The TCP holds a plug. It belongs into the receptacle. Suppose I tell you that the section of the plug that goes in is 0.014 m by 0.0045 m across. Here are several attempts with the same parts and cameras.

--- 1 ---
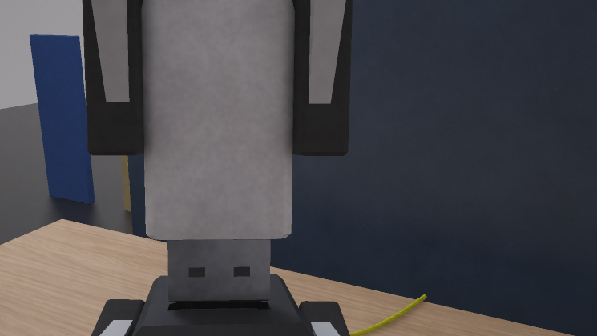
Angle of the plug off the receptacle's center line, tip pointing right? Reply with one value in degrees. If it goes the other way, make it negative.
0
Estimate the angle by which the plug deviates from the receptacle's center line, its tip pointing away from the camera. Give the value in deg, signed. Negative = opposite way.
0
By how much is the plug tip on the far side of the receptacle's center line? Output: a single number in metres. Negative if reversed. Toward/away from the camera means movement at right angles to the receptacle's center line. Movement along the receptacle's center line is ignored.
0.0000
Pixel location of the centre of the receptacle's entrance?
(219, 304)
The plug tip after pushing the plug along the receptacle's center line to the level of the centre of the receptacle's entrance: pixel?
(219, 304)

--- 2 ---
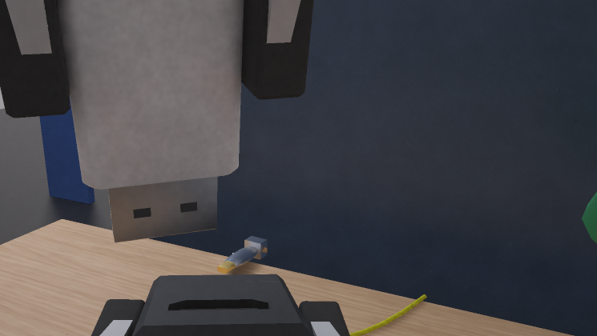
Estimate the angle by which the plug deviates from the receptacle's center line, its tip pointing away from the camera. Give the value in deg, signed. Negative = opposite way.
24
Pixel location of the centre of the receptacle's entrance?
(219, 304)
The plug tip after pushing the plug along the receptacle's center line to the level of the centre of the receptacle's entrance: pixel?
(165, 304)

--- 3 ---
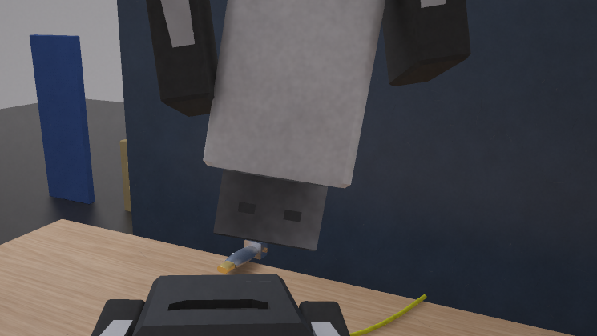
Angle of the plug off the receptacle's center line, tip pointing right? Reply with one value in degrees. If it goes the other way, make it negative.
-9
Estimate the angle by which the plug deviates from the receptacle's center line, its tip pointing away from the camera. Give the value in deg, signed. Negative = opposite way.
-1
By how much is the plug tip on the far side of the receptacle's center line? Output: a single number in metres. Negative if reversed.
-0.0011
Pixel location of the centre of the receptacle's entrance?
(219, 304)
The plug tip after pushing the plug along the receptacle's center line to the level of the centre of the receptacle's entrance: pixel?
(264, 307)

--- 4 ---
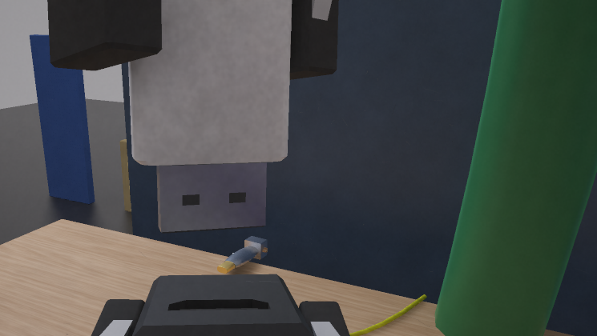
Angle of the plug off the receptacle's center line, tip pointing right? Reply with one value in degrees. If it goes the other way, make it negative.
0
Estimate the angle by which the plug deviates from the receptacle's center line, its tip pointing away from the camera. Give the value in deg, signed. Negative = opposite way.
6
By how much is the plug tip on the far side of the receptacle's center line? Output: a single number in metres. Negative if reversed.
-0.0025
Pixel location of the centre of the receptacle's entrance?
(219, 304)
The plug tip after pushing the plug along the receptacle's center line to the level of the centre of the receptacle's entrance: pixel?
(211, 310)

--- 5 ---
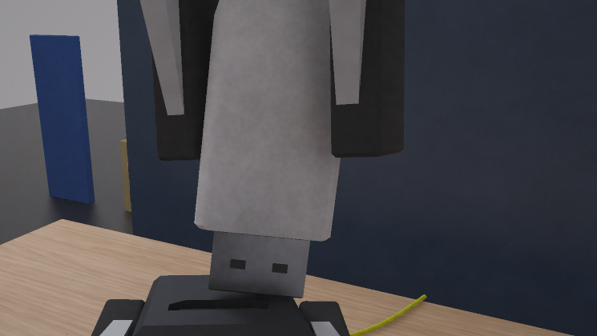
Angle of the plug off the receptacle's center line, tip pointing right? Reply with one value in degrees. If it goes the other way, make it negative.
-6
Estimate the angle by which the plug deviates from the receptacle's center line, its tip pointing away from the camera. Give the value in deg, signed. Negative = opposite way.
0
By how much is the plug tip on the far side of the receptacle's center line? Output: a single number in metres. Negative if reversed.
0.0044
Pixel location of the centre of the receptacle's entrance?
(219, 304)
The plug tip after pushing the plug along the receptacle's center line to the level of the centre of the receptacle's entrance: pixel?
(254, 295)

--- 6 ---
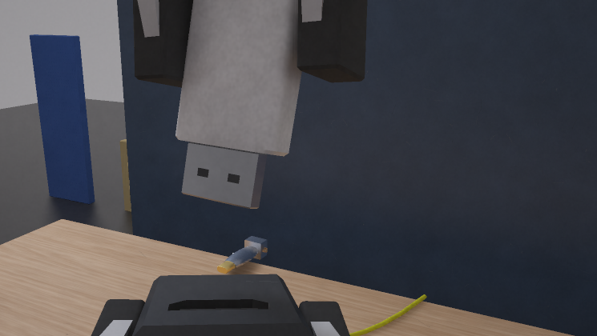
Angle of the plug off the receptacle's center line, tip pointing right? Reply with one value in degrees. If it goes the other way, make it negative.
-8
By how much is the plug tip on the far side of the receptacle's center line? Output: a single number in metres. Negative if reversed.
0.0156
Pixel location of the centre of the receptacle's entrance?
(219, 304)
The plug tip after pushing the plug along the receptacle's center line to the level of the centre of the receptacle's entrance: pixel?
(222, 277)

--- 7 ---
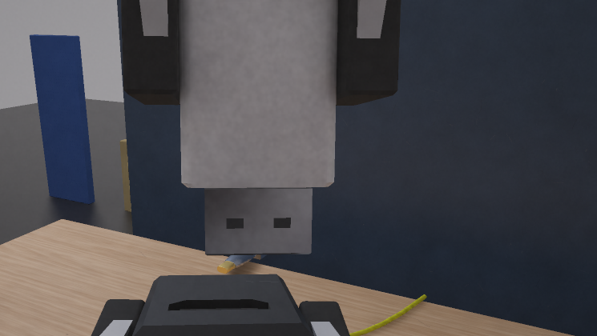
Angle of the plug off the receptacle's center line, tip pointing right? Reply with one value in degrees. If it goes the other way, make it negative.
0
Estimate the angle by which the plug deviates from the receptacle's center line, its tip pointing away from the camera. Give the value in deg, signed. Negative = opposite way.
0
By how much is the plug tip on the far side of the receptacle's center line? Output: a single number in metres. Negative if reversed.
-0.0027
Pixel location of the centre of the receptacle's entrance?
(219, 304)
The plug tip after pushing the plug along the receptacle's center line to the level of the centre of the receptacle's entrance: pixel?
(256, 310)

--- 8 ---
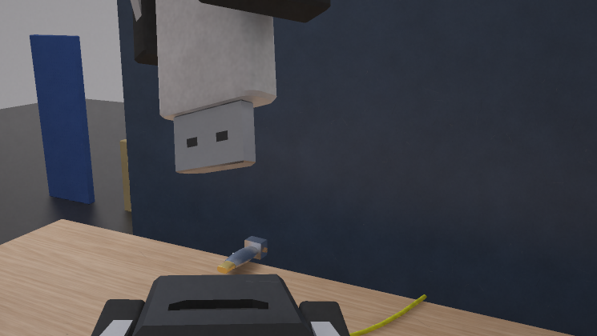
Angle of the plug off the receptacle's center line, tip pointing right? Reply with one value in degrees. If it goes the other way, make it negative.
2
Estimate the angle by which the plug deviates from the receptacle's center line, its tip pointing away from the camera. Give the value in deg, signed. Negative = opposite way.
-10
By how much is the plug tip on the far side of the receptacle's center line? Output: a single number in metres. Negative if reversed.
0.0076
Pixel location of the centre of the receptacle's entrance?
(219, 304)
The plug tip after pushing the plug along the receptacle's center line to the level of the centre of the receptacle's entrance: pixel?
(218, 289)
